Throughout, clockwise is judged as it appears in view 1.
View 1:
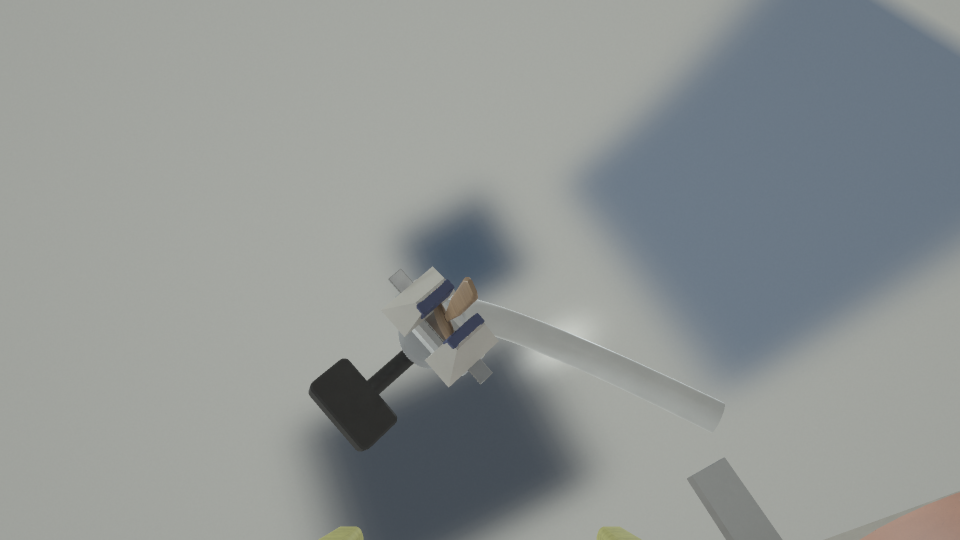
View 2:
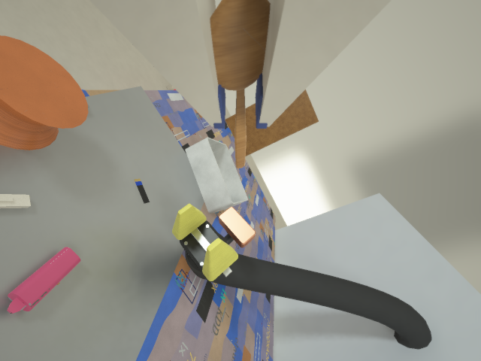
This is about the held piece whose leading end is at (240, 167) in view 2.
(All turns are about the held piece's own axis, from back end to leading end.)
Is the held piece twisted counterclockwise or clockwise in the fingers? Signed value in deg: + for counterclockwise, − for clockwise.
-18
